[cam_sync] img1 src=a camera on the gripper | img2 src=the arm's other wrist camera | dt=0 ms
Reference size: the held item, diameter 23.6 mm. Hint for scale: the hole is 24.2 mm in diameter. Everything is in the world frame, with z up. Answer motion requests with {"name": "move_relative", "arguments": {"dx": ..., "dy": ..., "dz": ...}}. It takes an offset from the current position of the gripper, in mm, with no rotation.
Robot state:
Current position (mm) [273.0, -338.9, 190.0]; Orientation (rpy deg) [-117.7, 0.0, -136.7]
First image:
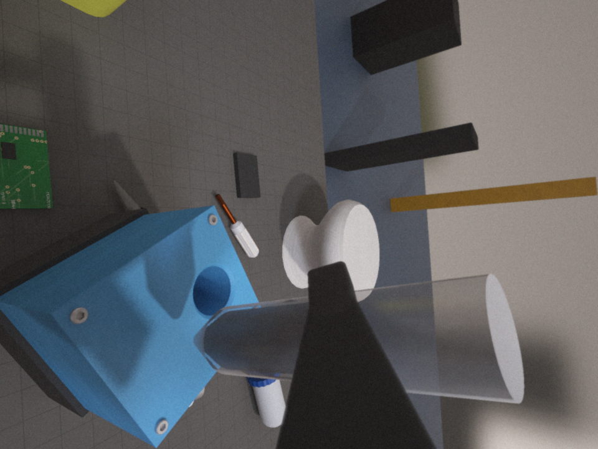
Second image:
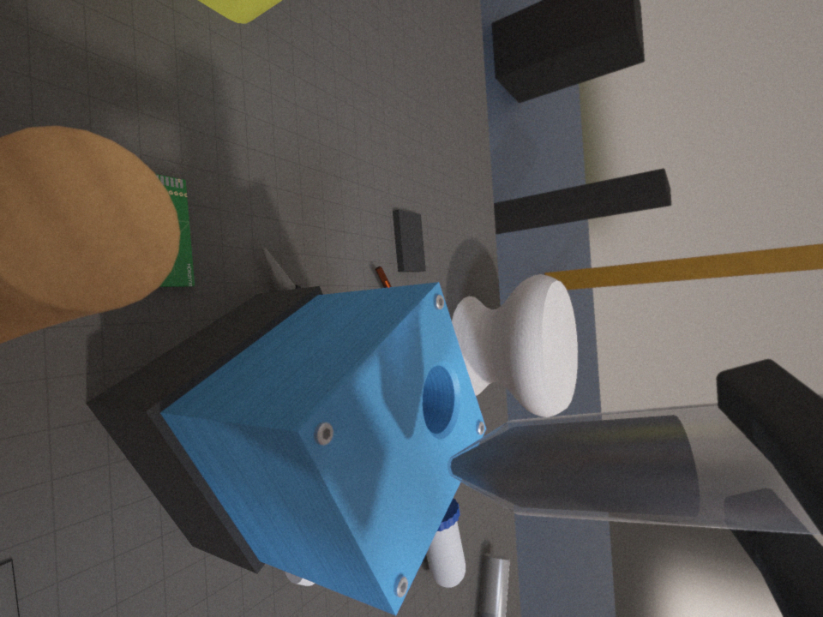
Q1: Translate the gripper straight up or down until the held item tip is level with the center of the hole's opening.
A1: {"name": "move_relative", "arguments": {"dx": 0.0, "dy": 0.0, "dz": -15.8}}

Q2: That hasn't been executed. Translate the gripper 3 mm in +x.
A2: {"name": "move_relative", "arguments": {"dx": 3.0, "dy": 0.0, "dz": 0.0}}

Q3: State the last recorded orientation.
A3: [-117.7, 0.0, -136.7]
